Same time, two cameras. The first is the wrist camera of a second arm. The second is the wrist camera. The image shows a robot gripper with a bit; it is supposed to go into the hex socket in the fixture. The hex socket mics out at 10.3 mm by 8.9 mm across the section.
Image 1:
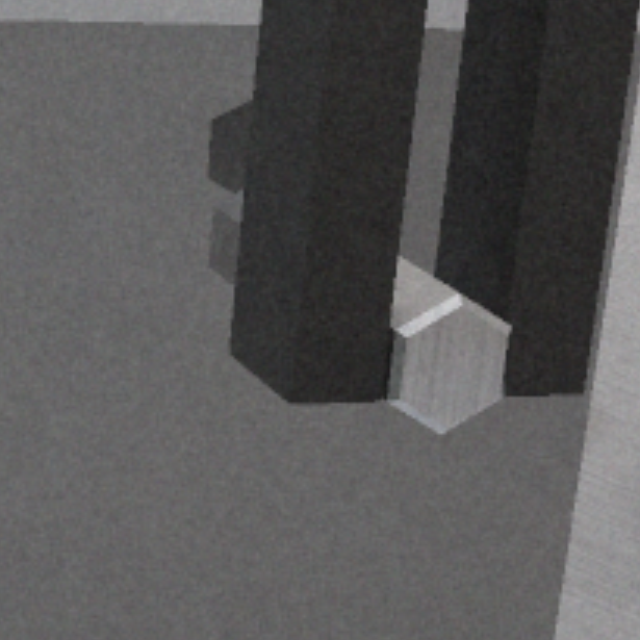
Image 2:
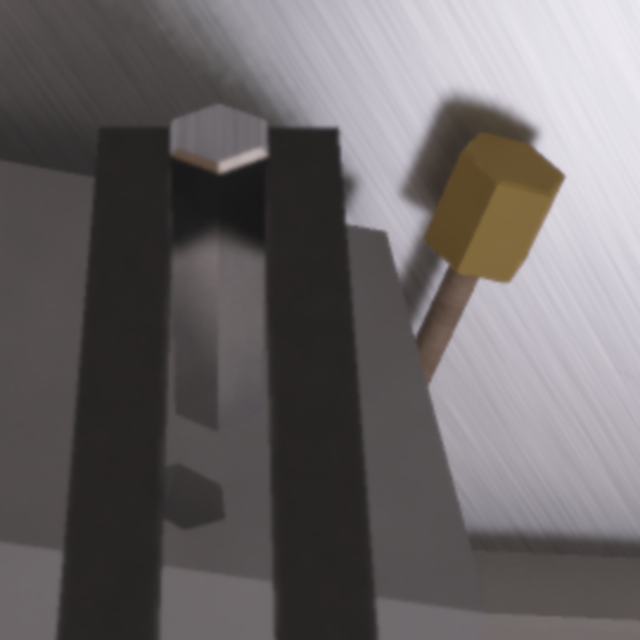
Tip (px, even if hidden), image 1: (258, 233)
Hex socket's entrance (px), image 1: (262, 150)
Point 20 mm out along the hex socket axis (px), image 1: (293, 245)
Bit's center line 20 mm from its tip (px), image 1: (364, 305)
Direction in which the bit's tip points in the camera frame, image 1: [-0.28, -0.31, 0.91]
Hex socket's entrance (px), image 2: (181, 495)
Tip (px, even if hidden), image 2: (217, 400)
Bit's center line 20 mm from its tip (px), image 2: (218, 252)
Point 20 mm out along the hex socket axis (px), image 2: (231, 342)
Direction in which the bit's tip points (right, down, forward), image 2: [0.02, 0.75, 0.66]
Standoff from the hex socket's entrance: 10.5 mm
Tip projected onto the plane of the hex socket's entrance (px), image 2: (192, 477)
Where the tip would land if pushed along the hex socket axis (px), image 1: (244, 184)
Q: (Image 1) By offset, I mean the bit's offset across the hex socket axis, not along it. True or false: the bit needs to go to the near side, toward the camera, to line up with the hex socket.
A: True
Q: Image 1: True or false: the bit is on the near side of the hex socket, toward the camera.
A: False
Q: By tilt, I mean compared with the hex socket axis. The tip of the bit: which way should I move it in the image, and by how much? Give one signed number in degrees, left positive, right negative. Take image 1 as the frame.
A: -16.7°
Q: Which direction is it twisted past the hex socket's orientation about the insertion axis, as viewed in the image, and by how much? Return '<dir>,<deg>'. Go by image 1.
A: clockwise,3.2
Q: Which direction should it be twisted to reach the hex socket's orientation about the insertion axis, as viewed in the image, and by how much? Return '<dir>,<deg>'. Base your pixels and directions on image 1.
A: counterclockwise,3.2
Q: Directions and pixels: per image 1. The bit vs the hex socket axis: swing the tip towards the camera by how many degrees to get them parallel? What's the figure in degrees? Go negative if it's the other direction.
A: +2.0
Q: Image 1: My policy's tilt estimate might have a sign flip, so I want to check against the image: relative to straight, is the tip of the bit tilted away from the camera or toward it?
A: The tip is tilted away from the camera.
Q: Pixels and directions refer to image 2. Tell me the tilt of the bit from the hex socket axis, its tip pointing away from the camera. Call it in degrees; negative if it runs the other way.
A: +11.4
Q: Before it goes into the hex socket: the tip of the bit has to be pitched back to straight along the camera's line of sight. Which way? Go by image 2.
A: Toward the lens
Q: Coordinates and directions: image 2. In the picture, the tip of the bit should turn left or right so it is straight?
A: left
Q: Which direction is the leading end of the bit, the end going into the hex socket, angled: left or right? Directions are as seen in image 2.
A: right
